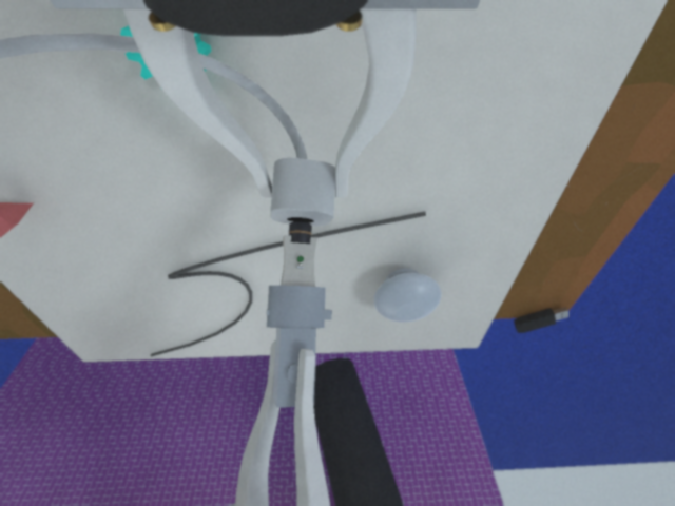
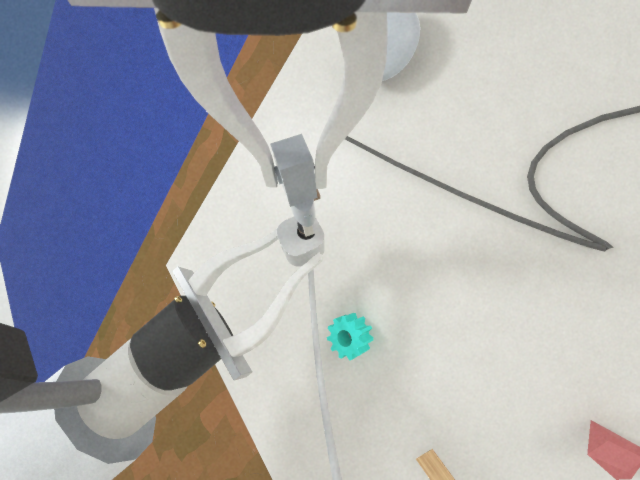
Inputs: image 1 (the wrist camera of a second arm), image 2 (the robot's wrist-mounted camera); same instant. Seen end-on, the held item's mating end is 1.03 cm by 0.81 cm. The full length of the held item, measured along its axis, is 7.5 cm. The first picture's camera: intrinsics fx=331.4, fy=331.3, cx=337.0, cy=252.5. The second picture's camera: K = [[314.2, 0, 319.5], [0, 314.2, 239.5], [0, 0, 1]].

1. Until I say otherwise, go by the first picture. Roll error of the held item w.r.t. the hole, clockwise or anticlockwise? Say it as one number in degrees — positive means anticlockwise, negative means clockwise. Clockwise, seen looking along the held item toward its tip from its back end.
-6
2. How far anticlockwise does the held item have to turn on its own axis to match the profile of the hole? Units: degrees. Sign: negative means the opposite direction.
6
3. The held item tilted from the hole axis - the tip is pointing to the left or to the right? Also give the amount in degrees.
1 degree left
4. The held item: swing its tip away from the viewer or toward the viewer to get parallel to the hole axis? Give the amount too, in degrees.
1 degree toward
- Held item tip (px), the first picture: [300, 224]
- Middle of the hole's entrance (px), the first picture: [300, 220]
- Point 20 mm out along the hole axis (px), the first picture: [297, 264]
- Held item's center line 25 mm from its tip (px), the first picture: [298, 280]
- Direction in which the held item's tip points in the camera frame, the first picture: [0.03, -0.99, 0.15]
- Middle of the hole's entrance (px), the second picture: [306, 231]
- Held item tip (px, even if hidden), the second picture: [306, 229]
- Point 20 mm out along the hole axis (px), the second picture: [304, 216]
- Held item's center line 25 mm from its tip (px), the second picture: [303, 210]
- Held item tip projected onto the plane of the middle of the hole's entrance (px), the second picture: [307, 230]
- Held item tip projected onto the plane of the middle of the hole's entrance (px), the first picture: [300, 220]
